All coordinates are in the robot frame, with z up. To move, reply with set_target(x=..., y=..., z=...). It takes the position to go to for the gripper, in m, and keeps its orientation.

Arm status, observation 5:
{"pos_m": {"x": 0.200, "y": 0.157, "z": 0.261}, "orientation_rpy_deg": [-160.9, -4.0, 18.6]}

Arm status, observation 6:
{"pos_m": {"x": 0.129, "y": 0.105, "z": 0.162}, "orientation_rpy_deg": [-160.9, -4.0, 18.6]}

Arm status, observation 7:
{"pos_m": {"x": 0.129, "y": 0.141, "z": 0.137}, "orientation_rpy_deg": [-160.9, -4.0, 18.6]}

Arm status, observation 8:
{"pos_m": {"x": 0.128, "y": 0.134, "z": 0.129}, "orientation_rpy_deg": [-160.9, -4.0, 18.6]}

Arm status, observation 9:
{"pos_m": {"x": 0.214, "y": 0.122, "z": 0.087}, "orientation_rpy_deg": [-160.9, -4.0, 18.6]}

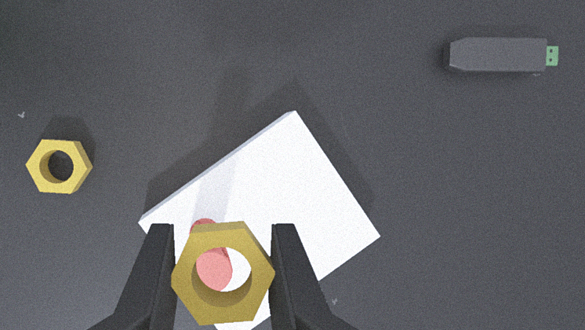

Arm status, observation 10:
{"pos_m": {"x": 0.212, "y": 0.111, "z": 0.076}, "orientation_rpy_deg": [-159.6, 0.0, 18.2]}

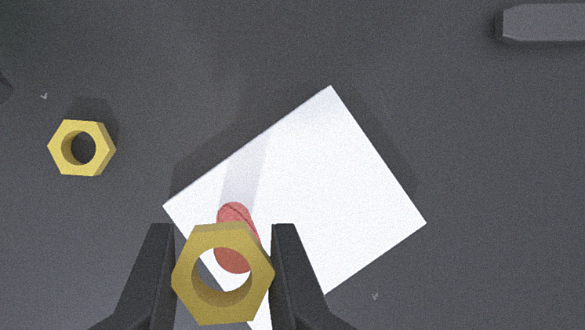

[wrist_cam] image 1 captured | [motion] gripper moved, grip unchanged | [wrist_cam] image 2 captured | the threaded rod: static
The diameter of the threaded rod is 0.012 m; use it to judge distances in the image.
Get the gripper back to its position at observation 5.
set_target(x=0.200, y=0.157, z=0.261)

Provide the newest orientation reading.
[-159.6, 0.0, 18.2]
